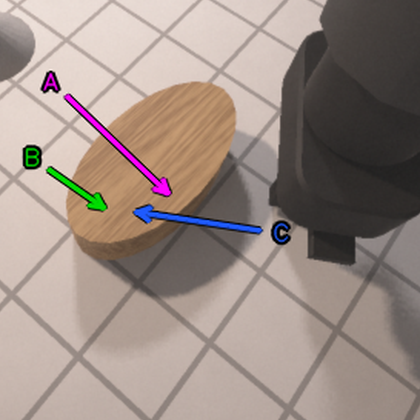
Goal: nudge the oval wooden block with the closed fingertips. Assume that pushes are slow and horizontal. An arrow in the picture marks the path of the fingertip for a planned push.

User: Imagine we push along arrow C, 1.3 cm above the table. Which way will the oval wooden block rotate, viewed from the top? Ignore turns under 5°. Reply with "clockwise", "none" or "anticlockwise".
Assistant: clockwise
